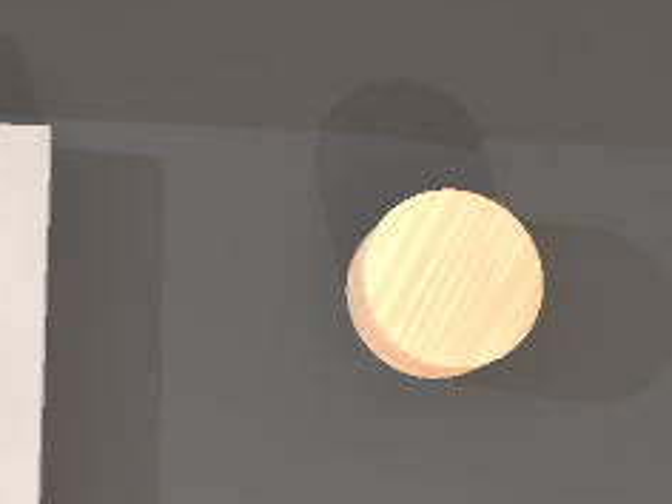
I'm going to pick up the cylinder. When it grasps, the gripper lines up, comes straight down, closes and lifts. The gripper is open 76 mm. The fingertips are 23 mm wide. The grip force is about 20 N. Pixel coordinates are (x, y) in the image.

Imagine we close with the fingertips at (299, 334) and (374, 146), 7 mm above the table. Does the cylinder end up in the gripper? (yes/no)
no
